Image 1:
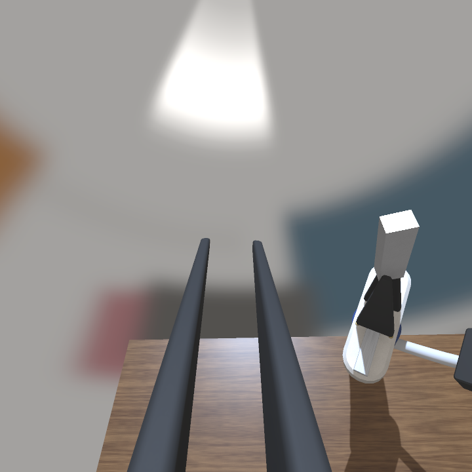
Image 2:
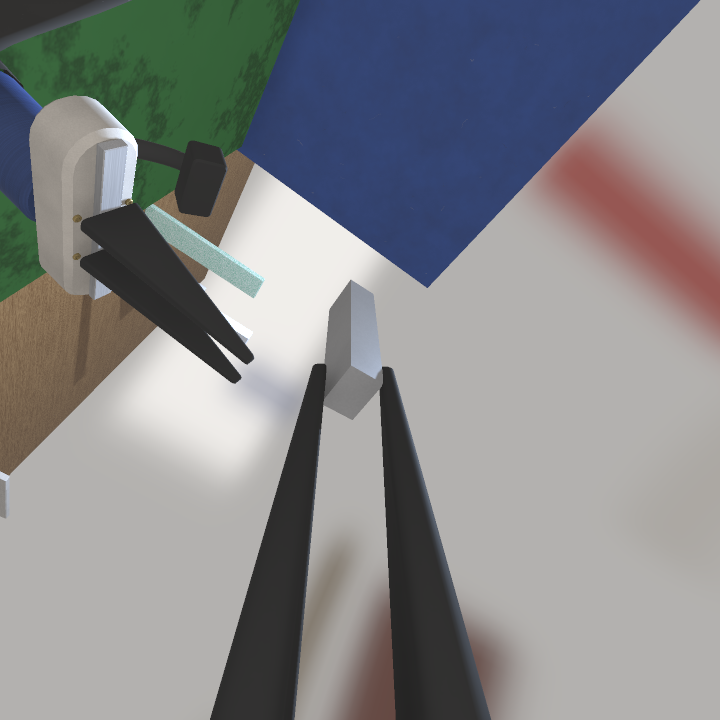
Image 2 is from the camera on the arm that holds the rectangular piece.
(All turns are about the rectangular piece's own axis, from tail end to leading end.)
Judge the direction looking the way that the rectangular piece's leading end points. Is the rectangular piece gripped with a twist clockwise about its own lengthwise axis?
Yes
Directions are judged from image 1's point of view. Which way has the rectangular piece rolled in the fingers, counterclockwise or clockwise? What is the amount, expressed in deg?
31.1° counterclockwise
